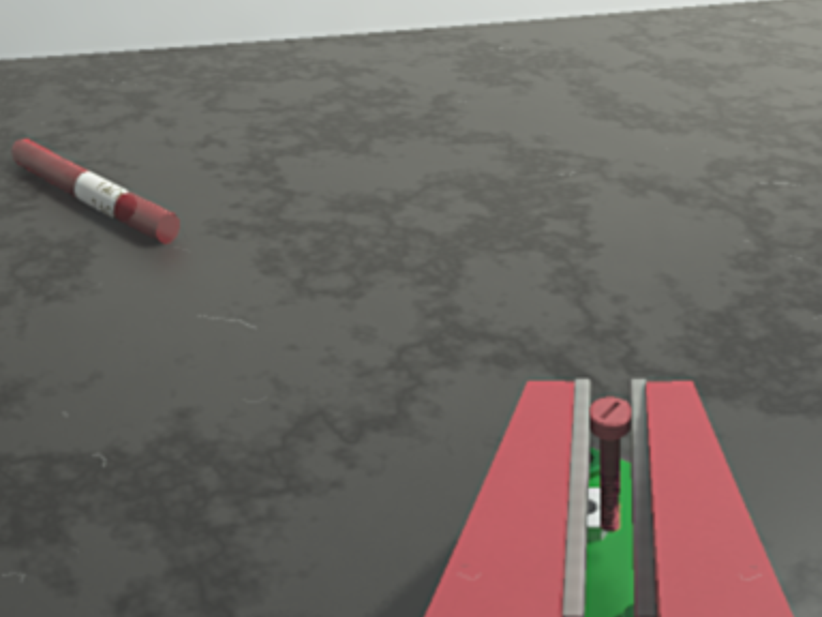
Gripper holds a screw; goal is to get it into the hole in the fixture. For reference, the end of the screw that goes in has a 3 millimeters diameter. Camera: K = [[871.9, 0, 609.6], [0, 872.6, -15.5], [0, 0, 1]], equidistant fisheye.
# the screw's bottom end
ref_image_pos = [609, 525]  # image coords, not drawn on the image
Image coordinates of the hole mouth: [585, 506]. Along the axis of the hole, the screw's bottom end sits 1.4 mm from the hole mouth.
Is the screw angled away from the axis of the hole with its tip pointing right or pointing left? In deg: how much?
Right, 5 deg

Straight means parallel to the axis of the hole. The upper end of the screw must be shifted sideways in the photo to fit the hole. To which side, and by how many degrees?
Right, 5°

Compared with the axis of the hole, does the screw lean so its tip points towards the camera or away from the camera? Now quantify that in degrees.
Away, 4 deg

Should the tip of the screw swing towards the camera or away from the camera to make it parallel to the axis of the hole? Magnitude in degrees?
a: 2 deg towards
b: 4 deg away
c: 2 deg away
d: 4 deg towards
d

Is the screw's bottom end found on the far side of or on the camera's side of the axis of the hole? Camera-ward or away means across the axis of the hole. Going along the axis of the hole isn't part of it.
Camera's side

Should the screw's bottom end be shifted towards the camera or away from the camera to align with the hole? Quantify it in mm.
Away, 5.0 mm

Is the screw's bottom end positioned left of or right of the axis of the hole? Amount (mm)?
Right, 3.8 mm

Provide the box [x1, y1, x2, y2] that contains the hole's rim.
[574, 499, 596, 513]

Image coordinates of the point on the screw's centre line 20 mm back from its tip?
[609, 431]

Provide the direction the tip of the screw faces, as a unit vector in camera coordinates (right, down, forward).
[0.00, 0.97, 0.25]

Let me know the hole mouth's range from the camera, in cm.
13.8 cm

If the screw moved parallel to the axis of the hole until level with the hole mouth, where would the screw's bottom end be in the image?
[608, 532]

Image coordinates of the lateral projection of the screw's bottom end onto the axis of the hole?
[586, 500]
